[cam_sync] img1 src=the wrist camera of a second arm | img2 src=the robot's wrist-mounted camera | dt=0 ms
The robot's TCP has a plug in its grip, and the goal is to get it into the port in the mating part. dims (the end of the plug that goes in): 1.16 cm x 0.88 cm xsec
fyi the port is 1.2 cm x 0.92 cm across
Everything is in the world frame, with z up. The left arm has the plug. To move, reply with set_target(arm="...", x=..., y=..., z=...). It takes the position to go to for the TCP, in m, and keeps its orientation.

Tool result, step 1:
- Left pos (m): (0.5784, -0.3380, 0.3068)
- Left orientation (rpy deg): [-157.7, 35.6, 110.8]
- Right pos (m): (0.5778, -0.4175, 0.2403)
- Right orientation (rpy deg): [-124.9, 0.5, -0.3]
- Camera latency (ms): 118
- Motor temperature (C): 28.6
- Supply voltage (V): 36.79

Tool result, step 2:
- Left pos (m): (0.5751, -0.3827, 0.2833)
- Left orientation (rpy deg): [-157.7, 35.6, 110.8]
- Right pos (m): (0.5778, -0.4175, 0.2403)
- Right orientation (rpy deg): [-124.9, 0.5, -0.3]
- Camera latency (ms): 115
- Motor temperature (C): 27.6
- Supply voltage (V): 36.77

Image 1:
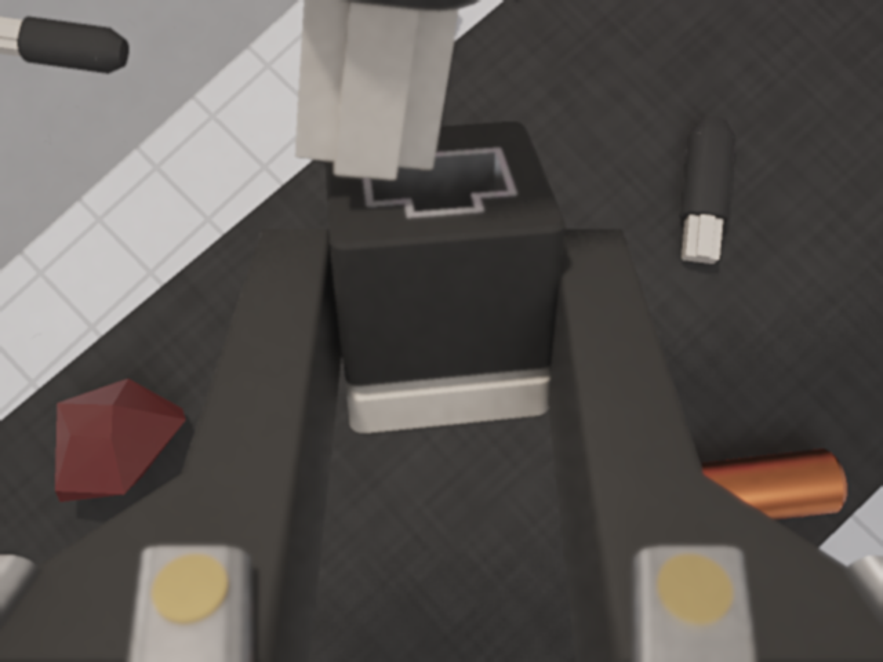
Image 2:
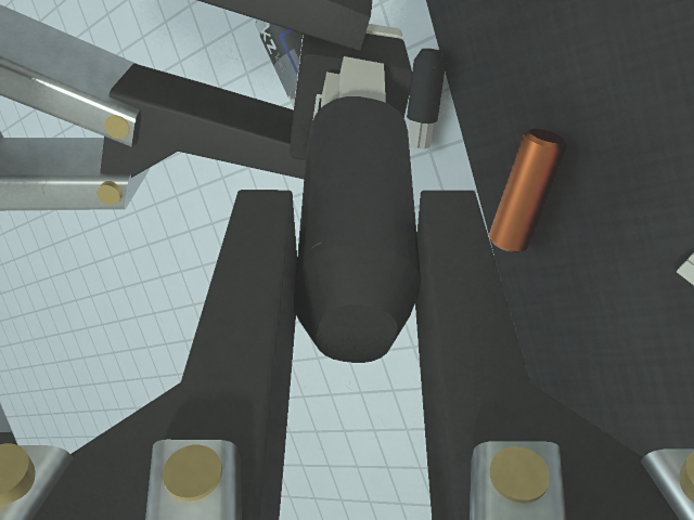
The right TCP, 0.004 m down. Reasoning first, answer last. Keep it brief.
Now at (0.5778, -0.4175, 0.2403)
Move by (0.0000, 0.0000, -0.0040)
x: 0.5778 + 0.0000 = 0.5778
y: -0.4175 + 0.0000 = -0.4175
z: 0.2403 - 0.0040 = 0.2363
=> set_target(arm="right", x=0.5778, y=-0.4175, z=0.2363)

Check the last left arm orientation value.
[-157.7, 35.6, 110.8]
